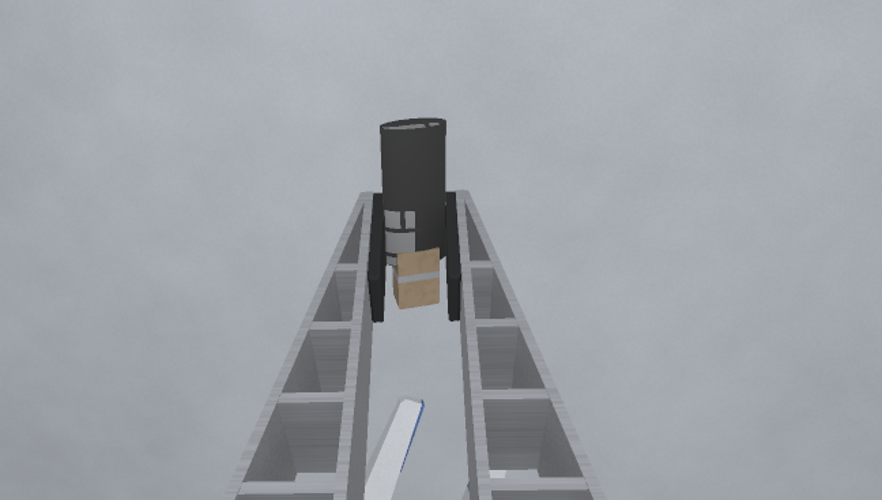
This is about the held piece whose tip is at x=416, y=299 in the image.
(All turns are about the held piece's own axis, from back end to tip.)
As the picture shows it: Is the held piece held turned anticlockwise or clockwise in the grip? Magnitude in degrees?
14.5° anticlockwise

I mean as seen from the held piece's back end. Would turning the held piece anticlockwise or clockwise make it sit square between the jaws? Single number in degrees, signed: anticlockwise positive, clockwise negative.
-14.5

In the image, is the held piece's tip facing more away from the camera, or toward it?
away

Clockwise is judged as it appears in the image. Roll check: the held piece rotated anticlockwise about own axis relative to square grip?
yes
